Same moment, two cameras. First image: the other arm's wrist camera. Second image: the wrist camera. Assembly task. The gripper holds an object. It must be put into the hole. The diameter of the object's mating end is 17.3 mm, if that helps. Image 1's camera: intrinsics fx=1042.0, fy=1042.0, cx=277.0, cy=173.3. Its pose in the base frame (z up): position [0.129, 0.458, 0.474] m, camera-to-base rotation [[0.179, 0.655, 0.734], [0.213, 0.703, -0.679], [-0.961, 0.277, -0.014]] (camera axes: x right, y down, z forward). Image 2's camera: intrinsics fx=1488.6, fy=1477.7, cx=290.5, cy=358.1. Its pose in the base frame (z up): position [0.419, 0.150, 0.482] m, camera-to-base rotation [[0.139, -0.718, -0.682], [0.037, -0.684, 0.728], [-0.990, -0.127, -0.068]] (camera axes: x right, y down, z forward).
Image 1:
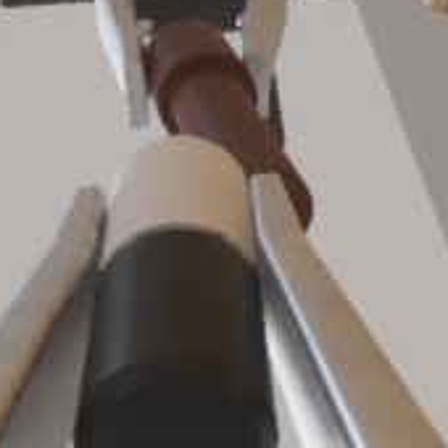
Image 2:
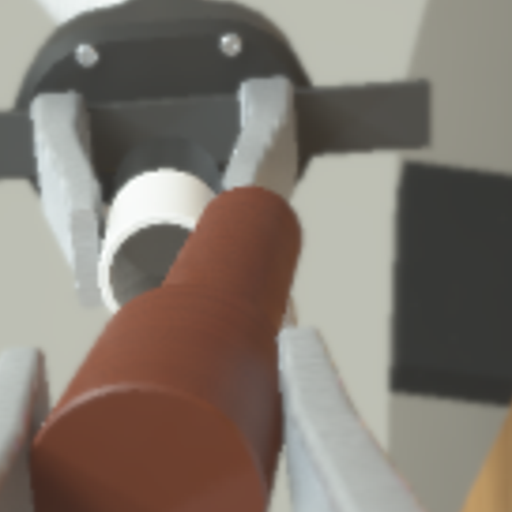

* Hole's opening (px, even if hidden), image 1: (181, 198)
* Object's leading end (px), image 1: (267, 212)
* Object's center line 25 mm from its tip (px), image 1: (240, 163)
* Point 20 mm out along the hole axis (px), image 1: (182, 152)
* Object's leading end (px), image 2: (249, 237)
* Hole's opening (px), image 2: (165, 277)
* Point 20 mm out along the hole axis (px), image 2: (164, 314)
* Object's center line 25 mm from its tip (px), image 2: (232, 281)
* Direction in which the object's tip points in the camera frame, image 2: [0.08, -0.33, 0.94]
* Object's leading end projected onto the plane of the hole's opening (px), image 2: (247, 220)
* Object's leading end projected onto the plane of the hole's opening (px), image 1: (271, 239)

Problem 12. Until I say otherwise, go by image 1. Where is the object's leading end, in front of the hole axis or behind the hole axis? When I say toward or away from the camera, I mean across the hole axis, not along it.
Behind

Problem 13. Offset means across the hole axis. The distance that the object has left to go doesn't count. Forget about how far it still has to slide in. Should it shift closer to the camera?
Yes

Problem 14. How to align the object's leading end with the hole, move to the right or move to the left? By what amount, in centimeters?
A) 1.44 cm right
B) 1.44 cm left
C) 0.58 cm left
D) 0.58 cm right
B

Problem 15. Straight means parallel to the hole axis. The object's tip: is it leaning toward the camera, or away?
toward

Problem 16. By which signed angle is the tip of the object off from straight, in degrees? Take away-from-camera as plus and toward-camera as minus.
-1.5°
